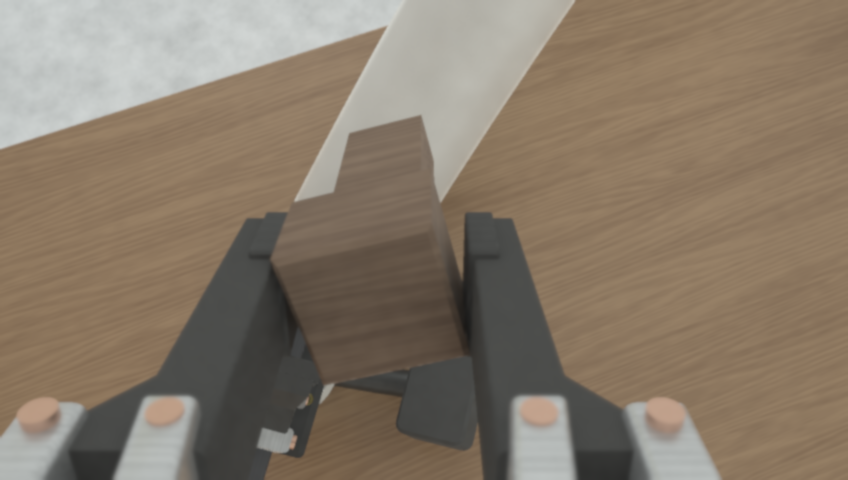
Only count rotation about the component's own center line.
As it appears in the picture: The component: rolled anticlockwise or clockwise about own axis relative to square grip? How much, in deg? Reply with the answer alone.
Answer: anticlockwise, 15 degrees
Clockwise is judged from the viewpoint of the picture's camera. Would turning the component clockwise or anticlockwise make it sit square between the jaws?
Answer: clockwise
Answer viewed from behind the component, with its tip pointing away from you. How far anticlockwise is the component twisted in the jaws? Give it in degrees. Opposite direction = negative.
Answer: 15
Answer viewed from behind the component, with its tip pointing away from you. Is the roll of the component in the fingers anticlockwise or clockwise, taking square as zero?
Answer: anticlockwise
